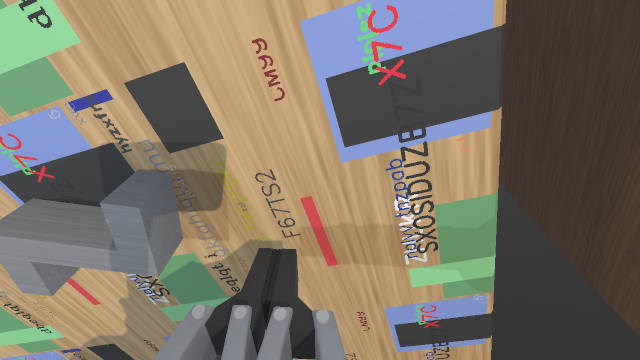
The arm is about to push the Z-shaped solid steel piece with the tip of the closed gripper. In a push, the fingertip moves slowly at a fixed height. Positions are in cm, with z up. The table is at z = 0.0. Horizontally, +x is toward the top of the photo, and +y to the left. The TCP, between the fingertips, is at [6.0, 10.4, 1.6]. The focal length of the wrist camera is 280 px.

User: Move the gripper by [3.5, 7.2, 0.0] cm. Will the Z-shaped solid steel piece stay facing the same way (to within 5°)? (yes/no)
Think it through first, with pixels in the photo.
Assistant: The push goes from [279, 264] to [103, 202].
In the photo, it goes mostly left.
The center of mass is at [93, 236]. Projected to the push's height, it's at [88, 241].
The push's line passes above the center of mass.
Pushing left, above the center of mass, turns it counterclockwise.
Answer: no

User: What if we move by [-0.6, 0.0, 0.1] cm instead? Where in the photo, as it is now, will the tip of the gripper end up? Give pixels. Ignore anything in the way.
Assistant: [279, 274]

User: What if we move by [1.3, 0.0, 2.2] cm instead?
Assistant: [267, 285]
